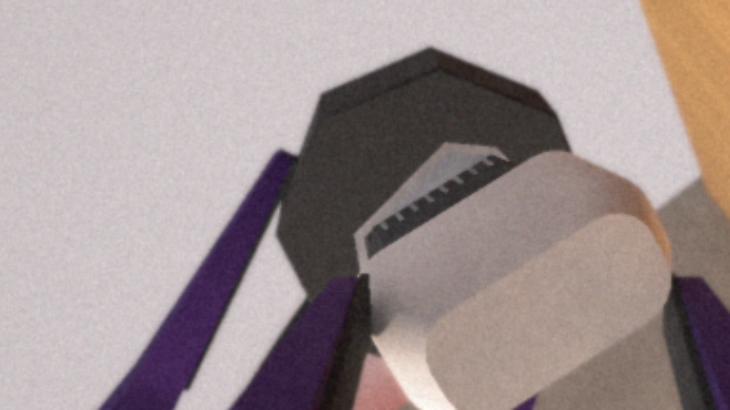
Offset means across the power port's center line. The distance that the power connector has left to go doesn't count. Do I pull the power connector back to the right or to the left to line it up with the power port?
left
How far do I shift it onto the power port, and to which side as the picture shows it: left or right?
1.8 mm to the left
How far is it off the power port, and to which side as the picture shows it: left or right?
1.8 mm to the right
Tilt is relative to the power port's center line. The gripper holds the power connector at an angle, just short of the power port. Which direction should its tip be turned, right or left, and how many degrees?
Right, 9.4 degrees
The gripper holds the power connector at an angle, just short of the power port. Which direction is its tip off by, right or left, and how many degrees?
Left, 9.4 degrees
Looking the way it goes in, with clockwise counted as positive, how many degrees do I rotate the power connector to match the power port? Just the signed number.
-16.7
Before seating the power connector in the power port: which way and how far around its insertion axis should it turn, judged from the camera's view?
counterclockwise 16.7°
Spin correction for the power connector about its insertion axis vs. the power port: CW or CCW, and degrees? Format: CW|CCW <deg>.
CCW 16.7
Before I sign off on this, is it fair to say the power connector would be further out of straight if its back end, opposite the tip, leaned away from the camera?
No
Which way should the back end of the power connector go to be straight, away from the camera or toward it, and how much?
Away from the camera, 2.7 degrees.
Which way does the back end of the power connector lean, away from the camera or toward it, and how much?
Toward the camera, 2.7 degrees.
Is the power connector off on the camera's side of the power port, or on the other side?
the camera's side
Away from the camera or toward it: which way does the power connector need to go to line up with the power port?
away
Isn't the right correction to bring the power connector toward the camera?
No
